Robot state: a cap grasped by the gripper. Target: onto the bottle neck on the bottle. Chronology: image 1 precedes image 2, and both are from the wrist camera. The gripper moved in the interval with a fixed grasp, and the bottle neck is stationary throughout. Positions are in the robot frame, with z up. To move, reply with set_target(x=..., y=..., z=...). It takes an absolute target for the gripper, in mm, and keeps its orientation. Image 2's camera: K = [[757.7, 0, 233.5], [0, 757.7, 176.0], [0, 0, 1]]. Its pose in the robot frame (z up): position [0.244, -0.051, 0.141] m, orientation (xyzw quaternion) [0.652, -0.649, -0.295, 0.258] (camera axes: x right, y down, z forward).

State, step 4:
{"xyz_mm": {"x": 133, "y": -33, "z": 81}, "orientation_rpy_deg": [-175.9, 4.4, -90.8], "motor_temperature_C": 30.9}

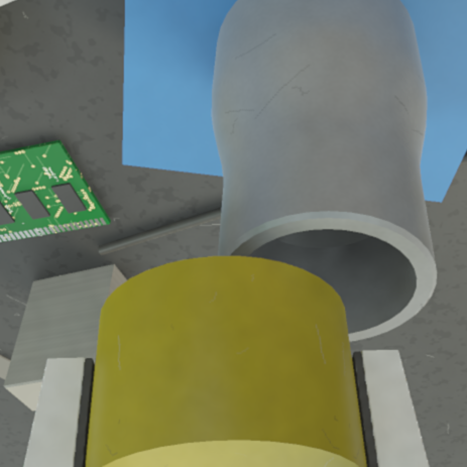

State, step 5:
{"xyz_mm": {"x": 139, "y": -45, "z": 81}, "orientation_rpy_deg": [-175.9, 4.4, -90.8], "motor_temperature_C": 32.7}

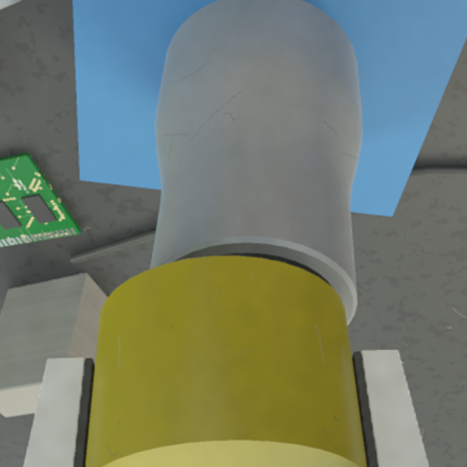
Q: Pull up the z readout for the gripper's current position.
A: 81 mm
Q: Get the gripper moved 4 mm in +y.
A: set_target(x=139, y=-41, z=81)
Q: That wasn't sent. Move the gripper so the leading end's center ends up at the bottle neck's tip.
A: set_target(x=139, y=-49, z=78)
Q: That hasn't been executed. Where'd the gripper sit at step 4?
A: {"x": 133, "y": -33, "z": 81}
